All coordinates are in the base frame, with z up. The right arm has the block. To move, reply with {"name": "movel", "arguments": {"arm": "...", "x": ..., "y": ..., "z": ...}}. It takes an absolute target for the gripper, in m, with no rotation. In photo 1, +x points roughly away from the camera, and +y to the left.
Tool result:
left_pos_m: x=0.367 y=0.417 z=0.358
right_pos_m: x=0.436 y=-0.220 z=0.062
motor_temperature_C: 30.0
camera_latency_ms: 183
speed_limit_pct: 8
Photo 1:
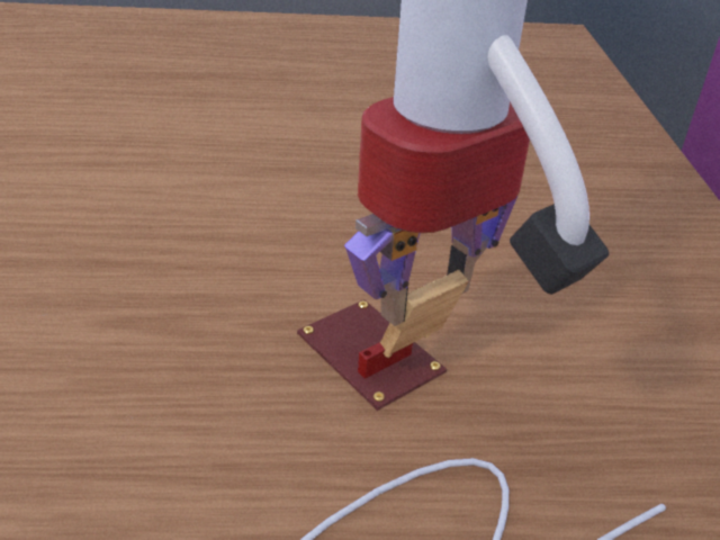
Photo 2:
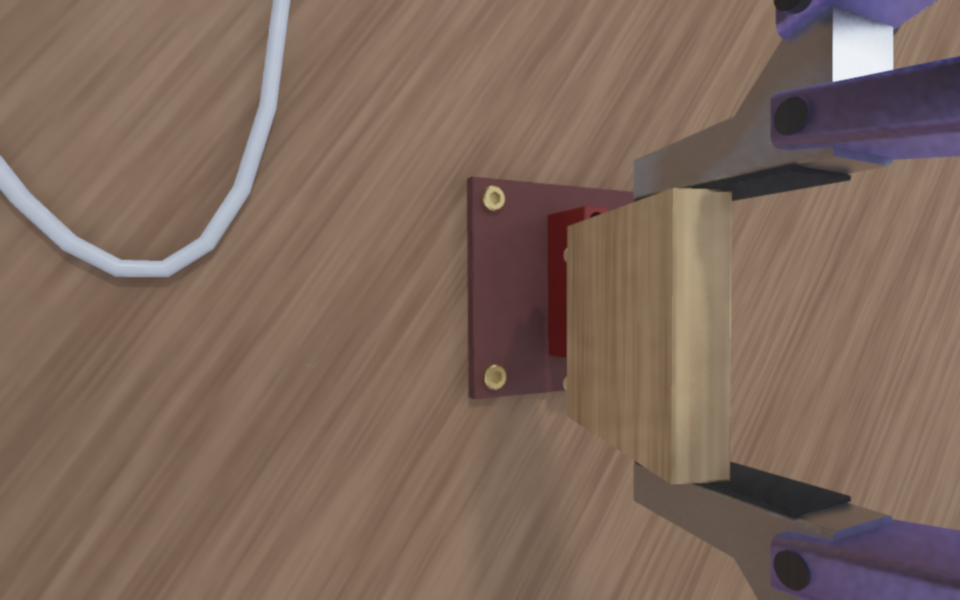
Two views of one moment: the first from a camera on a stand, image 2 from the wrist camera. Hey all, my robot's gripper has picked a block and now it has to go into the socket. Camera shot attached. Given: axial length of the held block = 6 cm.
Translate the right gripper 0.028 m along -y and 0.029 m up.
{"name": "movel", "arguments": {"arm": "right", "x": 0.436, "y": -0.248, "z": 0.091}}
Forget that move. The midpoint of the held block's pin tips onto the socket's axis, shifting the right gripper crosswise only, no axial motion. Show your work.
Now at x=0.436 y=-0.220 z=0.062
Move by x=0.001 y=0.012 z=0.000
x: 0.436 + 0.001 = 0.437
y: -0.220 + 0.012 = -0.208
z: 0.062 + 0.000 = 0.062
=> {"name": "movel", "arguments": {"arm": "right", "x": 0.437, "y": -0.208, "z": 0.062}}
